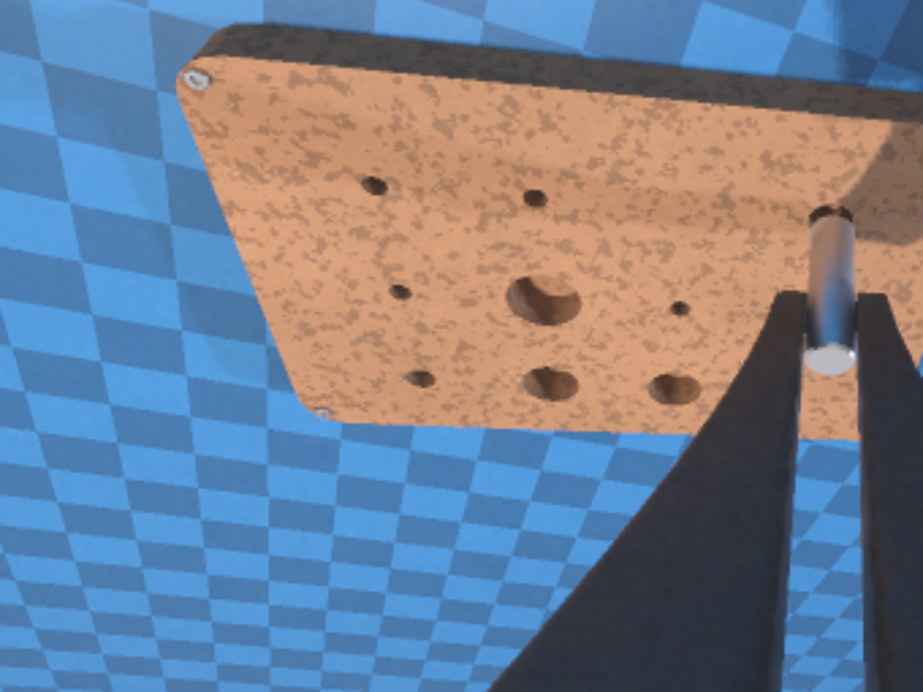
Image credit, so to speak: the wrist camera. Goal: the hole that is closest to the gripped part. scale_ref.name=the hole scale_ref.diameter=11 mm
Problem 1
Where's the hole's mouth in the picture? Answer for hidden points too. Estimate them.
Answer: (830, 221)
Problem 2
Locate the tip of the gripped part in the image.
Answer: (832, 230)
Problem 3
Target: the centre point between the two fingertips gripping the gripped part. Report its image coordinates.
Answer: (831, 303)
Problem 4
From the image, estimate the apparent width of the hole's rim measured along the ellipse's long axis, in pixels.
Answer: 45 px
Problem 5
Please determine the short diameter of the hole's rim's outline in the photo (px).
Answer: 34 px
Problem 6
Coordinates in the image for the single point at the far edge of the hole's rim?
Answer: (831, 237)
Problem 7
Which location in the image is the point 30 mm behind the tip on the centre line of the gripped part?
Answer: (830, 328)
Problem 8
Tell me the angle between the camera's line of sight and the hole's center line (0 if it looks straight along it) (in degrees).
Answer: 41.8°
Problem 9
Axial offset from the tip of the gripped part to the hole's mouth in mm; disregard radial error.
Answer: 4.0 mm
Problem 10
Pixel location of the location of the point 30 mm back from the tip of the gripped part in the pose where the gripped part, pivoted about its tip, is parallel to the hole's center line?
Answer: (842, 325)
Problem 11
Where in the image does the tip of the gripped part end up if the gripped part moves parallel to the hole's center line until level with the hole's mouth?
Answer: (831, 219)
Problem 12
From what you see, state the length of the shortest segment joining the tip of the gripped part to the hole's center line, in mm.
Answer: 0.7 mm
